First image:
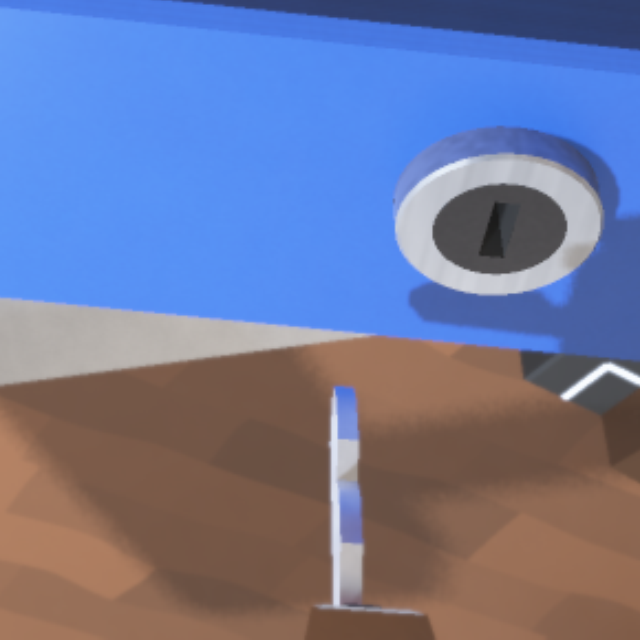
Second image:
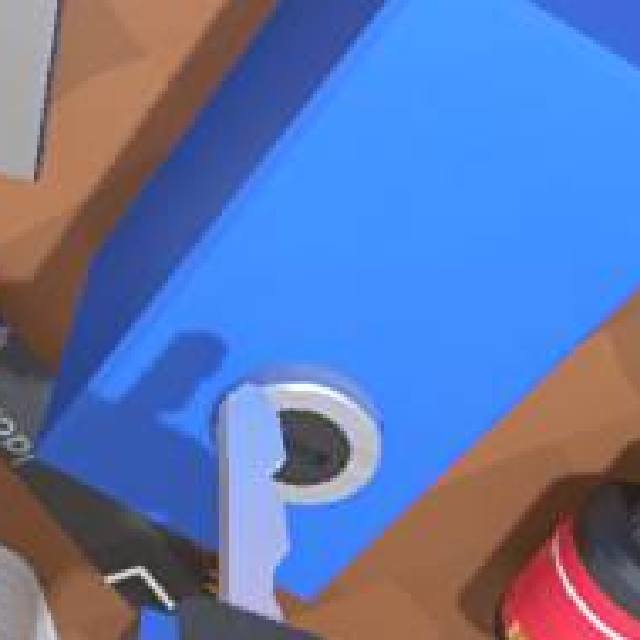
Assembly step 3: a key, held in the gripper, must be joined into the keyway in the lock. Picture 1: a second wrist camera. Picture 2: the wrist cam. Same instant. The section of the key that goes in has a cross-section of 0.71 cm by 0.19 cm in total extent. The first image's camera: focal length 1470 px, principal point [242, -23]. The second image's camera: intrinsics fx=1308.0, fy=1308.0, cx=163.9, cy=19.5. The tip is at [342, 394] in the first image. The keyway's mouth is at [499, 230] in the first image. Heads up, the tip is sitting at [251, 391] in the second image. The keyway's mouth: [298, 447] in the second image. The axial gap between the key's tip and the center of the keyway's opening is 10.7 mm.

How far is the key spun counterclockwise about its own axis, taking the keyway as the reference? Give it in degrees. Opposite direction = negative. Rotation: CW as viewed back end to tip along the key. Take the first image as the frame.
3
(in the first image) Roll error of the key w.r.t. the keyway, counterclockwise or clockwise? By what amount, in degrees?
Counterclockwise, 3°
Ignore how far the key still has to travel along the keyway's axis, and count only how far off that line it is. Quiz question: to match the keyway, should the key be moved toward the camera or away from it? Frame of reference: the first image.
Toward it
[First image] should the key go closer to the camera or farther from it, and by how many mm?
closer to the camera, 11 mm
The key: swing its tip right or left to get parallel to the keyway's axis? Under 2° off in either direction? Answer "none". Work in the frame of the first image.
none
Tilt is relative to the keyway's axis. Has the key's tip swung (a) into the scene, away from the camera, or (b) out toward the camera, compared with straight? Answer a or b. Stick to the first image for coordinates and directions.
a
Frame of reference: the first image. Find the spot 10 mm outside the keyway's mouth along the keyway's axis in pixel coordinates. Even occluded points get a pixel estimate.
[509, 311]
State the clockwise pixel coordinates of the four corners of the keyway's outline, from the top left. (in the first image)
[494, 201], [521, 204], [503, 257], [478, 254]
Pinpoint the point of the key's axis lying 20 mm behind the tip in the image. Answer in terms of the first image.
[348, 570]
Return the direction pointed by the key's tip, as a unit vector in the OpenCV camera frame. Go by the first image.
[0.03, -0.52, 0.85]
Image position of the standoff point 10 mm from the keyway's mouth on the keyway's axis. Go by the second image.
[293, 512]
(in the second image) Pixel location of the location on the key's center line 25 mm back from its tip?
[257, 593]
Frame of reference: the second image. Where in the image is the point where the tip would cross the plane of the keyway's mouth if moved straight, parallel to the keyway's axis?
[259, 326]
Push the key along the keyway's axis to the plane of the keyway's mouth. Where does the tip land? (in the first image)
[341, 307]
